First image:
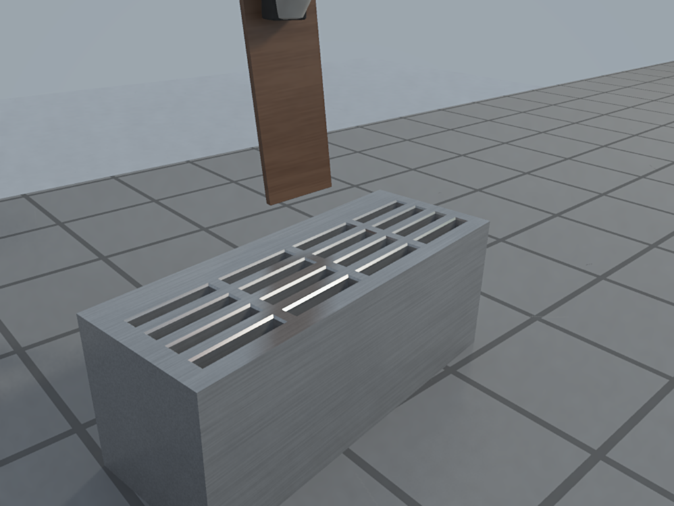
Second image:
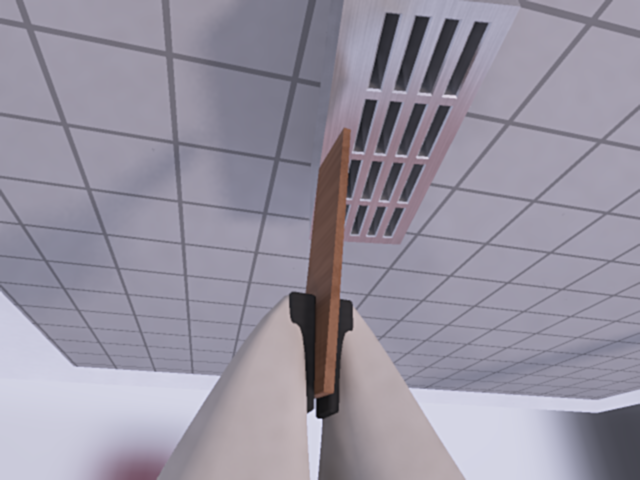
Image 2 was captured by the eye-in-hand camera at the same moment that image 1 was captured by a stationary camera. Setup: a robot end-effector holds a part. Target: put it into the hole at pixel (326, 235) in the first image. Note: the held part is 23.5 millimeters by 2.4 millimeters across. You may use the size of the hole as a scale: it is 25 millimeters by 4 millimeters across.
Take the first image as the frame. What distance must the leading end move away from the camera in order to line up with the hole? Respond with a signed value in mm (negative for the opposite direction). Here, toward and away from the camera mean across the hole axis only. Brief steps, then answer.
The first image: leading end at (300, 195), hole at (326, 235)
The second image: leading end at (333, 149), hole at (364, 128)
Let g be the gap along the axis, d the offset away from the first image's camera, and s the offset to the right in the first image
s ≈ -8.4 mm
In the first image it looks 12.9 mm out along the axis: 0.92 g + 0.4 d + 0.01 s = 12.9
In the second image it looks 6.0 mm out along the axis: 0.7 g - 0.63 d - 0.34 s = 6.0
Solving: g = 11.0 mm, d = 7.2 mm
Final answer: -7.2

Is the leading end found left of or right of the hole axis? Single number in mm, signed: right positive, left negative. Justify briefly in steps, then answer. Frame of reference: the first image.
Leading end at (300, 195), hole at (326, 235)
Gap along the axis ≈ 11.0 mm
Pushed straight in, it lands at (300, 226)
Its miss has a component of 25.7 px left
Scale that way ≈ 3.07 px/mm
Offset = 25.7 / 3.07 = 8.4 mm
Final answer: -8.4

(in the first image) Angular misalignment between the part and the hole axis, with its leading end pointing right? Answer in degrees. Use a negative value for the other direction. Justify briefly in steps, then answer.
Leading end at (300, 195)
50 mm back along its center line: (282, 32)
If it were straight, that would be at (298, 32)
The difference has a component of 16.6 px left
At about 3.47 px/mm, that's 16.6 / 3.47 = 4.8 mm
Its back end leans asin(4.8 / 50) = 6° that way, so its leading end points right
Final answer: +6

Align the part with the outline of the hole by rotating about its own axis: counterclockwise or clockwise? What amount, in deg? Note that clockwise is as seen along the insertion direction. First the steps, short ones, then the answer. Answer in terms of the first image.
Across its leading end, its midline runs from (268, 205) to (329, 186)
Matched to the hole, that would run from (274, 207) to (323, 184)
So it's rolled about 14° clockwise
Final answer: 14 deg counterclockwise

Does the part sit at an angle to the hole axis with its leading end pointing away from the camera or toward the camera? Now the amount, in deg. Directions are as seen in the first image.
0 deg
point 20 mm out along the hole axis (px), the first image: (326, 175)
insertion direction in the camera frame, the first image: [-0.02, 0.90, 0.43]
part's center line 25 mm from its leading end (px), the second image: (328, 212)
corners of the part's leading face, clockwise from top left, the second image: (343, 126), (350, 129), (325, 170), (318, 168)
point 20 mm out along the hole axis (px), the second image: (367, 172)
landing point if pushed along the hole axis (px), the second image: (333, 126)
